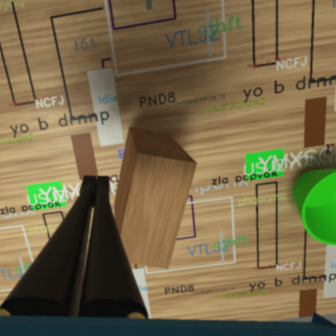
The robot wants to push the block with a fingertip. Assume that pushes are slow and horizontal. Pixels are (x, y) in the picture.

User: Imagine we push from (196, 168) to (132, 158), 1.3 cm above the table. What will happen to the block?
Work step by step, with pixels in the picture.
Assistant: In the picture, it goes mostly left.
The center of mass is at (145, 187). Projected to the push's height, it's at (141, 175).
The push's line passes above the center of mass.
Pushing left, above the center of mass, turns it counterclockwise.
Answer: It slides, and turns counterclockwise by about 50° (seen from above).
